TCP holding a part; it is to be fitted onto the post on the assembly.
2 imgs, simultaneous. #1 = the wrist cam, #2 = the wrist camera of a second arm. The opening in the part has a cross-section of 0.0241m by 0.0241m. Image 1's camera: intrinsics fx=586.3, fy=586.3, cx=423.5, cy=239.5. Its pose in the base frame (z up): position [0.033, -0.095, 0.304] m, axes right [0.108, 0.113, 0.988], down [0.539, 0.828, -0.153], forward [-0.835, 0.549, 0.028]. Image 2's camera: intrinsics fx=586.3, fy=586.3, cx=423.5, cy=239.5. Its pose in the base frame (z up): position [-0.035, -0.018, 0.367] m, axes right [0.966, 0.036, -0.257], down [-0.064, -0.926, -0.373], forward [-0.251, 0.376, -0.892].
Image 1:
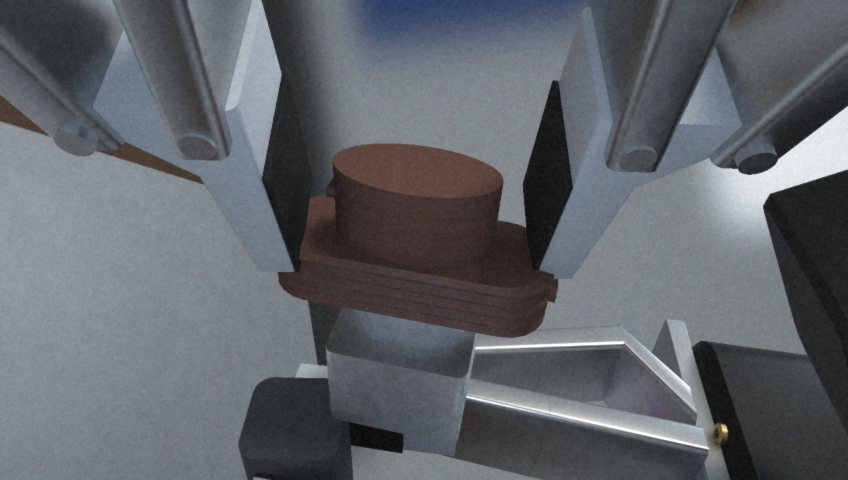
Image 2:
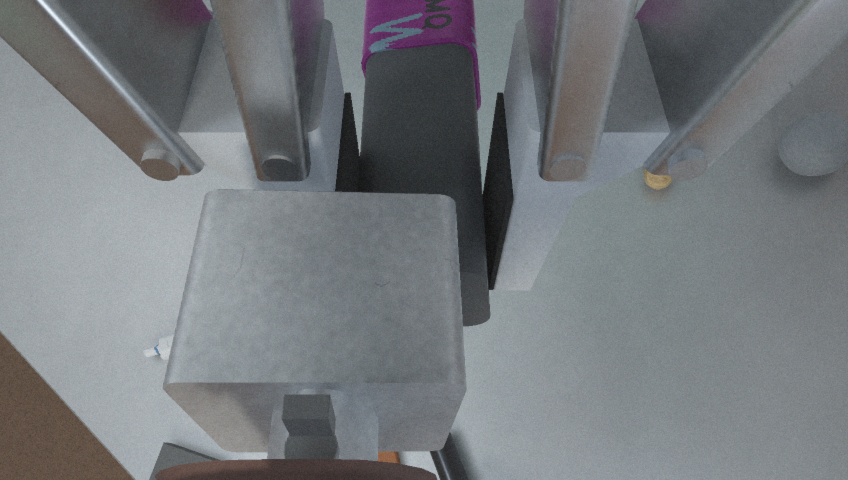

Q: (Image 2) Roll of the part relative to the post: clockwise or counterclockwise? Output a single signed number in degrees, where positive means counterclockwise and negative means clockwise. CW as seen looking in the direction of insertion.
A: -12

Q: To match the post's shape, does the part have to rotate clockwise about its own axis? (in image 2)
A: no

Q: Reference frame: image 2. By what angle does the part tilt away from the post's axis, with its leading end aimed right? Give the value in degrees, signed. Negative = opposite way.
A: -1

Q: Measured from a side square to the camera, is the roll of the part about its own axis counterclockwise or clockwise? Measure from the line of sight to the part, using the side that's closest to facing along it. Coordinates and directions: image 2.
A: counterclockwise

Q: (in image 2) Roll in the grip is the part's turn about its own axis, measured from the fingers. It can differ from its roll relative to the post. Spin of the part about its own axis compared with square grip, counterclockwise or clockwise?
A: clockwise

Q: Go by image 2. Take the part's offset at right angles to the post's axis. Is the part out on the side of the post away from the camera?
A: No

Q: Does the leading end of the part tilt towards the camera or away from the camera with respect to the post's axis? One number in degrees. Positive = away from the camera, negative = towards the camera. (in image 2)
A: +1

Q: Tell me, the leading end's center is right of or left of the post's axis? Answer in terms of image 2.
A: left
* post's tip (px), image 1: (294, 415)
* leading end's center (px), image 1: (407, 380)
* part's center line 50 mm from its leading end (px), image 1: (415, 208)
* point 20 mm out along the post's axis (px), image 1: (285, 356)
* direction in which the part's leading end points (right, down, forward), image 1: [-0.05, 0.79, 0.62]
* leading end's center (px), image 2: (338, 254)
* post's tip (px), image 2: (424, 304)
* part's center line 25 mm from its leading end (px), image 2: (325, 447)
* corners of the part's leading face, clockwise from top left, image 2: (200, 186), (457, 192), (436, 303), (248, 301)
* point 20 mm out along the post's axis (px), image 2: (424, 421)
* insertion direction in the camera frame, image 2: [0.00, -0.86, 0.51]
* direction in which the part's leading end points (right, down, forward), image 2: [-0.02, -0.85, 0.53]
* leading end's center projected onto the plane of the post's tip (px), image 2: (340, 231)
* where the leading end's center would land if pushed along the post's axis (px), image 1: (406, 390)
